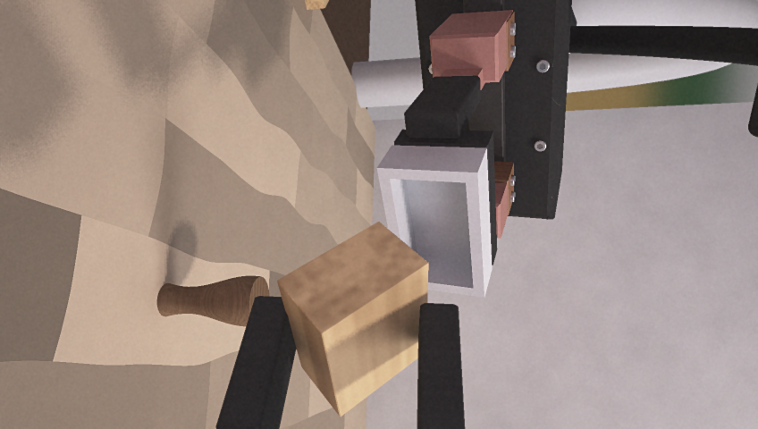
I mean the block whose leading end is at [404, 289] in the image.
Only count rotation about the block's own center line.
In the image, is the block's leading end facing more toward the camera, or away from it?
away

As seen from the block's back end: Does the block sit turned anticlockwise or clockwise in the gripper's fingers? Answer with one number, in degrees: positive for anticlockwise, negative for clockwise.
3

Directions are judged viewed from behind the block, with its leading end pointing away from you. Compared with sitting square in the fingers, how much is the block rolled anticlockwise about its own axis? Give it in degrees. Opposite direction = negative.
3

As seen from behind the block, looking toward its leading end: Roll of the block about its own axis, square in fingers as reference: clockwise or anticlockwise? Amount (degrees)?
anticlockwise, 3°

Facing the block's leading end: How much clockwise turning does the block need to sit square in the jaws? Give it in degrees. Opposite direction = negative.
-3
